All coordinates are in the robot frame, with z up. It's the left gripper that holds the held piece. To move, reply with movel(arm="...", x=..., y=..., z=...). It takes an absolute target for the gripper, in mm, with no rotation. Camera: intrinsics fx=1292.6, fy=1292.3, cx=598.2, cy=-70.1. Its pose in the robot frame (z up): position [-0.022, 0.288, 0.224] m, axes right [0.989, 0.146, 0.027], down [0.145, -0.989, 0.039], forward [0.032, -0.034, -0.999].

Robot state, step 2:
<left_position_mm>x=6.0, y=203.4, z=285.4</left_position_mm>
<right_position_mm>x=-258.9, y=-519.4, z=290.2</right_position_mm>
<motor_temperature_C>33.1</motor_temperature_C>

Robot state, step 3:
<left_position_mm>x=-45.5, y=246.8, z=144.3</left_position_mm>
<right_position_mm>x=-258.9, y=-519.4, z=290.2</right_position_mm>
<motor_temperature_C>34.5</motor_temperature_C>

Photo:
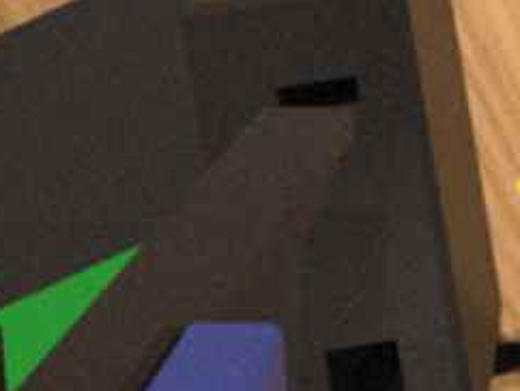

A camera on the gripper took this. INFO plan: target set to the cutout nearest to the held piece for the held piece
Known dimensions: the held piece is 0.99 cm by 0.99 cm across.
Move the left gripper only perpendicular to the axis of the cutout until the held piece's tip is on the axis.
movel(arm="left", x=-48.7, y=244.7, z=144.3)

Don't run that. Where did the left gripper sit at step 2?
x=6.0, y=203.4, z=285.4

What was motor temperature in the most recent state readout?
34.5 C

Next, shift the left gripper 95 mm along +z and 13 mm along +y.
movel(arm="left", x=-45.5, y=259.8, z=239.3)
